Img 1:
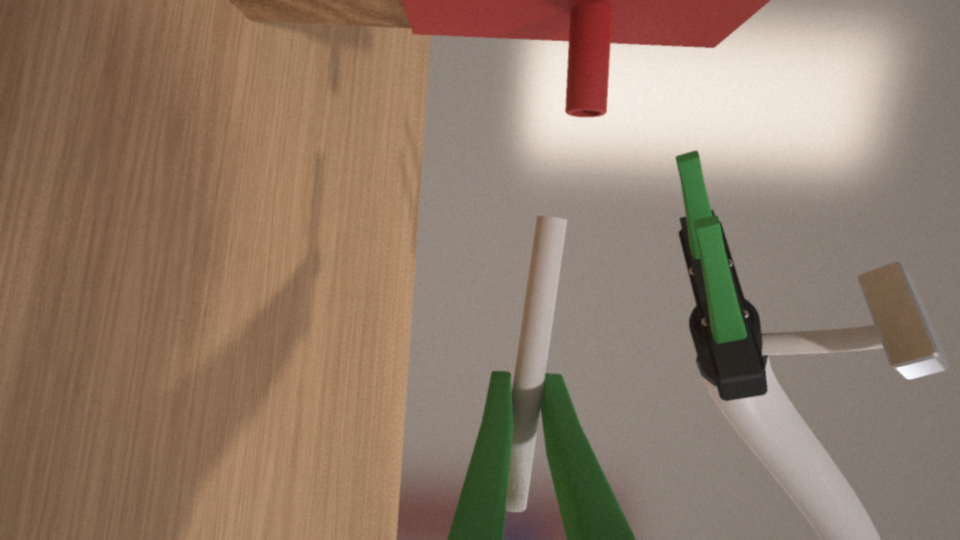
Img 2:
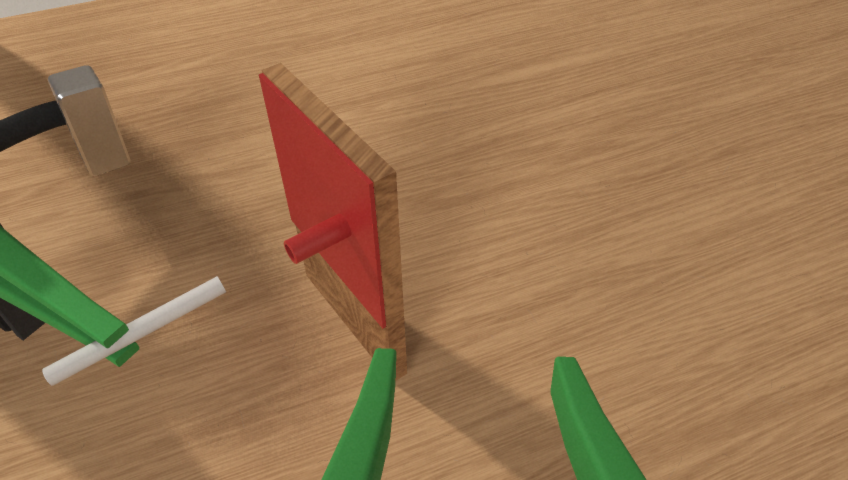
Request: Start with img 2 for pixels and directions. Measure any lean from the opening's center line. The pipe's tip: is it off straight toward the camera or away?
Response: Toward, by 6°.
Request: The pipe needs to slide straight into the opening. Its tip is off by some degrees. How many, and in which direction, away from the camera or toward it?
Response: 6 degrees, toward the camera.
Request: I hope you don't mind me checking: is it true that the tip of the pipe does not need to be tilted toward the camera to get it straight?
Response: Yes
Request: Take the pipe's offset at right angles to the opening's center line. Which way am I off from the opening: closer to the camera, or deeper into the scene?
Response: Deeper into the scene.
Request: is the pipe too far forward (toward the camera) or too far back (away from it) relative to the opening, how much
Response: too far back, 11.9 mm
